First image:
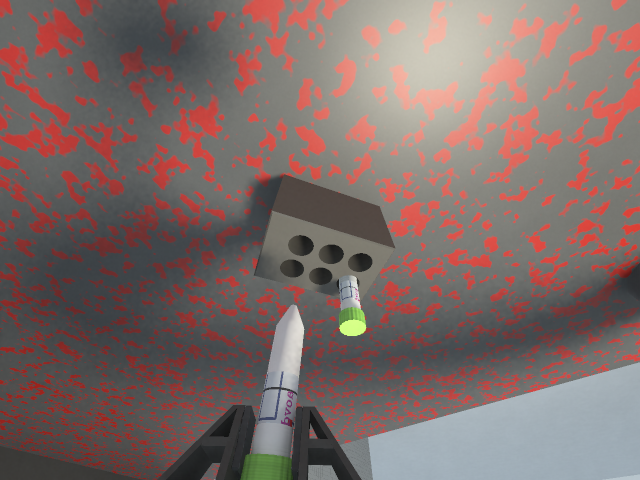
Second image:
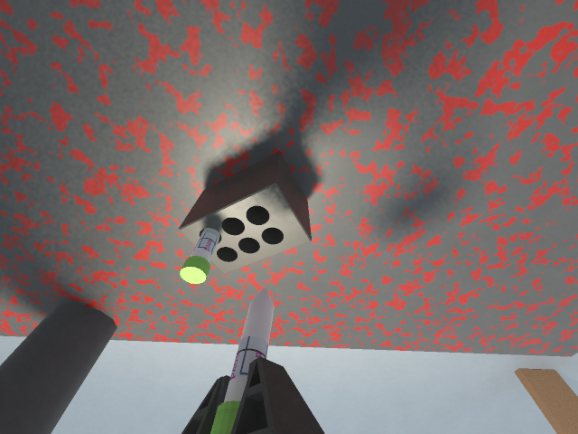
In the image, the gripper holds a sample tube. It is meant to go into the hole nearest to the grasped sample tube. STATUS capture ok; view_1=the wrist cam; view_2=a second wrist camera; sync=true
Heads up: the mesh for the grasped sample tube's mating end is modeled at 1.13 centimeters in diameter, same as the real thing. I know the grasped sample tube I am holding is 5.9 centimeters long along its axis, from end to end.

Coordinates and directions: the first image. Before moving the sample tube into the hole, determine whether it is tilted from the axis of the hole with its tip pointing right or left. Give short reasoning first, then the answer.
Tip at (293, 306)
50 mm back along its center line: (270, 456)
If it were straight, that would be at (276, 451)
The difference has a component of 5.1 px left
At about 3.59 px/mm, that's 5.1 / 3.59 = 1.4 mm
Its rear end leans asin(1.4 / 50) = 2° that way, so its tip points right
=> right

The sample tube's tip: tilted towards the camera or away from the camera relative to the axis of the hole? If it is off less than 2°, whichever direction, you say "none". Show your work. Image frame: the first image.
Tip at (293, 306)
50 mm back along its center line: (270, 456)
If it were straight, that would be at (276, 451)
The difference has a component of 7.5 px away from the camera
At about 1.19 px/mm, that's 7.5 / 1.19 = 6.3 mm
Its rear end leans asin(6.3 / 50) = 7° that way, so its tip points towards the camera
=> towards

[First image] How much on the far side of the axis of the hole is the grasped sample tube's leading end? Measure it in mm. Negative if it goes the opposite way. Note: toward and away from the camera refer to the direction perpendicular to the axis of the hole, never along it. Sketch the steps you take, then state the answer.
The first image: tip at (293, 306), hole at (300, 245)
The second image: tip at (265, 290), hole at (272, 236)
Let g be the gap along the axis, d the offset away from the first image's camera, and s the offset to the right in the first image
s ≈ 0.1 mm
In the first image it looks 26.4 mm out along the axis: 0.6 g + 0.8 d = 26.4
In the second image it looks 27.2 mm out along the axis: 0.64 g - 0.53 d + 0.55 s = 27.2
Solving: g = 43.0 mm, d = 0.7 mm
=> 0.7
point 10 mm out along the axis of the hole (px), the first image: (299, 256)
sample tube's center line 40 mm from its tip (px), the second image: (247, 376)
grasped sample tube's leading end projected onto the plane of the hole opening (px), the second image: (271, 235)
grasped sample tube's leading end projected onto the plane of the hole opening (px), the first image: (300, 247)

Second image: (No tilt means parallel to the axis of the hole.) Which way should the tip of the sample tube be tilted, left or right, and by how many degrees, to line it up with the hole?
Left, 4 degrees
